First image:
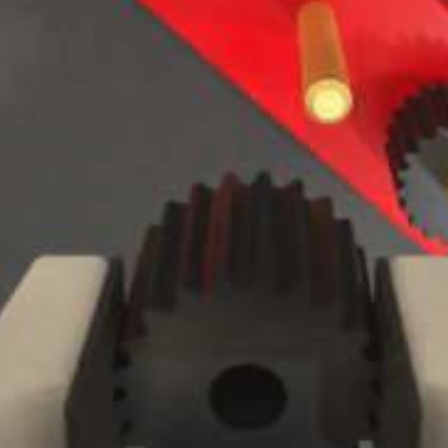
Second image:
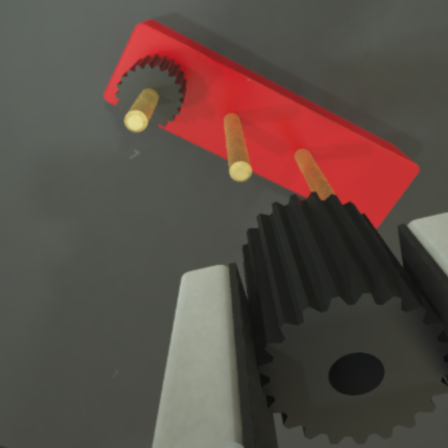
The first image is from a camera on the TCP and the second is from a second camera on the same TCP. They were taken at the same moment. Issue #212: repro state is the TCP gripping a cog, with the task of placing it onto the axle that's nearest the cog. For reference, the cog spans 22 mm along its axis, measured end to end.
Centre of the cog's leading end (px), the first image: [251, 276]
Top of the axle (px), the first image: [328, 104]
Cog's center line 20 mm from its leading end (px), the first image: [248, 383]
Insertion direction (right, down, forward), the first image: [0.00, -0.38, 0.93]
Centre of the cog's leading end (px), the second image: [309, 251]
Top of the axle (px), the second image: [241, 173]
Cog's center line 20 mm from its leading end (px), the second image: [349, 356]
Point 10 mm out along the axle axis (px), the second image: [244, 191]
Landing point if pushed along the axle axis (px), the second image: [270, 152]
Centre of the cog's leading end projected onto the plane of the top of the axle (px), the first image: [256, 133]
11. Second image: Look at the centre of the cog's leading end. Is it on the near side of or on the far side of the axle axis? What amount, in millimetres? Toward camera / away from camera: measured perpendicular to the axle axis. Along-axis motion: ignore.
Near side, 4.5 mm
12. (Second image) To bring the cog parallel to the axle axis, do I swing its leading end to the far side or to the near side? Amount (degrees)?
0°
